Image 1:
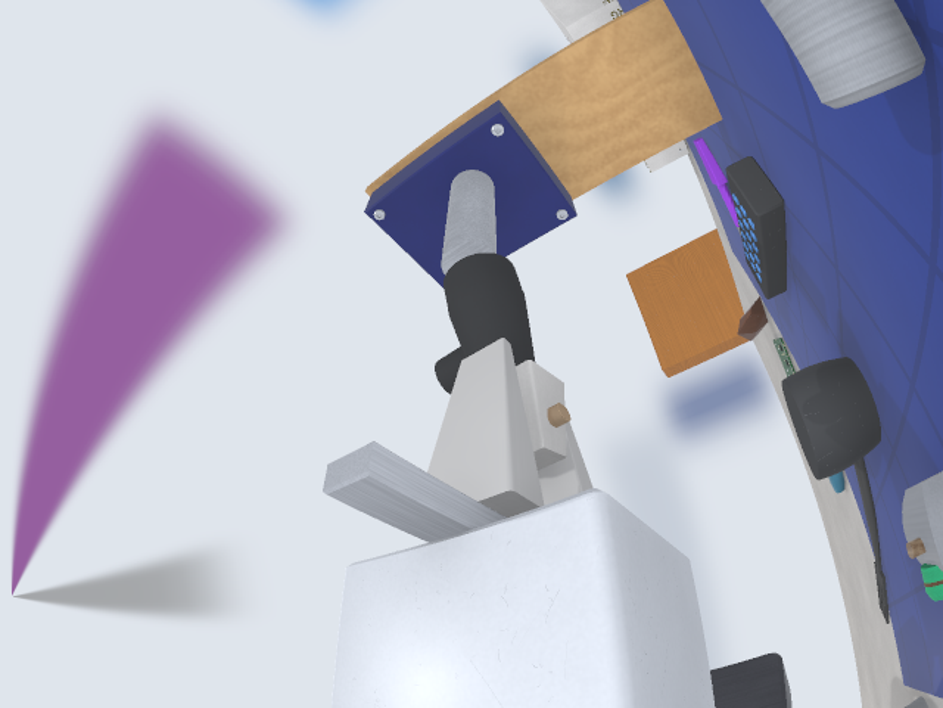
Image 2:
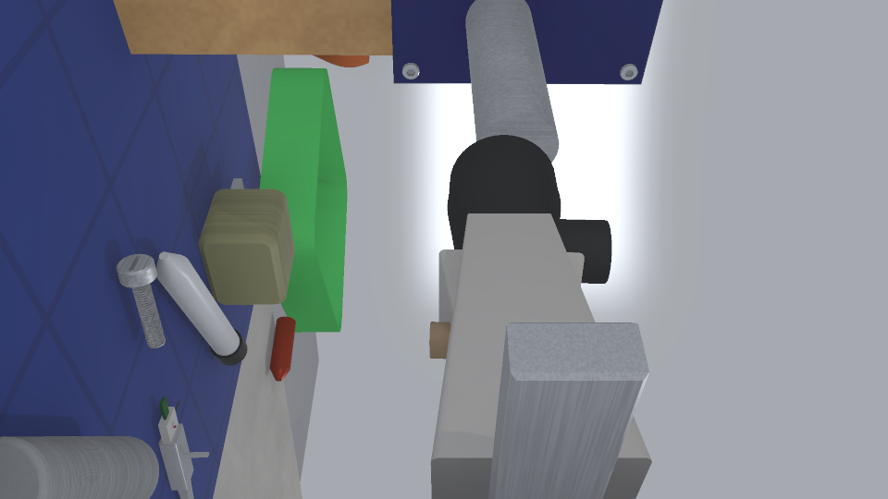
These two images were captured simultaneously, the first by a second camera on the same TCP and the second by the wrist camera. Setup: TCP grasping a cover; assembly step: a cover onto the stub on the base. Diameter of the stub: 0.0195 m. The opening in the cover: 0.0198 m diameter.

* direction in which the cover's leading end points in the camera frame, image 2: [0.04, -0.55, 0.84]
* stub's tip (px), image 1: [469, 264]
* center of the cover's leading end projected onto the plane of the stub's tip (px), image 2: [498, 148]
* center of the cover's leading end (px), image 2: [502, 182]
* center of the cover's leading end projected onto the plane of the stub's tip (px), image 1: [480, 258]
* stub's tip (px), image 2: [518, 148]
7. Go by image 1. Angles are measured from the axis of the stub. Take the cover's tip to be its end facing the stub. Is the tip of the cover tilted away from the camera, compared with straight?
No
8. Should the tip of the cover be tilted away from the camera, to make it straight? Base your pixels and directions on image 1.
Yes
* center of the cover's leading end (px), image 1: [479, 279]
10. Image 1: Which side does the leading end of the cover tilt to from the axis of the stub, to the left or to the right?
left
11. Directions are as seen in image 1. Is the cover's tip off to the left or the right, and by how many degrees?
The left, 12°
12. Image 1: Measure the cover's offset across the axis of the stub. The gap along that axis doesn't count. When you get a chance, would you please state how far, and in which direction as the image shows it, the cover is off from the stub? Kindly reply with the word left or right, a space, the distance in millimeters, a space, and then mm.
right 3.6 mm
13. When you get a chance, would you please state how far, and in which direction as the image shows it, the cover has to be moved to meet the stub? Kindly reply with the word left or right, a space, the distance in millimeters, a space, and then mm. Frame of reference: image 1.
left 3.6 mm
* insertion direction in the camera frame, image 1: [0.02, -0.74, 0.67]
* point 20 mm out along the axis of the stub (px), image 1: [467, 301]
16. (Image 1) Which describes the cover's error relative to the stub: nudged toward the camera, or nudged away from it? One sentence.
It's nudged toward the camera.
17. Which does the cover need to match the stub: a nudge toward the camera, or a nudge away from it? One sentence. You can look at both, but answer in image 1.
It needs a nudge away from the camera.
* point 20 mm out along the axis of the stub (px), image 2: [526, 205]
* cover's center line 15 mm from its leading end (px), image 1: [489, 314]
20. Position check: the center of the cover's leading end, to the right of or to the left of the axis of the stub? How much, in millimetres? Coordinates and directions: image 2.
left, 4.7 mm
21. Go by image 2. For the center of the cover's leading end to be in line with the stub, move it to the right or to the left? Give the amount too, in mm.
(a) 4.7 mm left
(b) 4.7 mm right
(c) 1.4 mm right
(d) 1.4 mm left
b
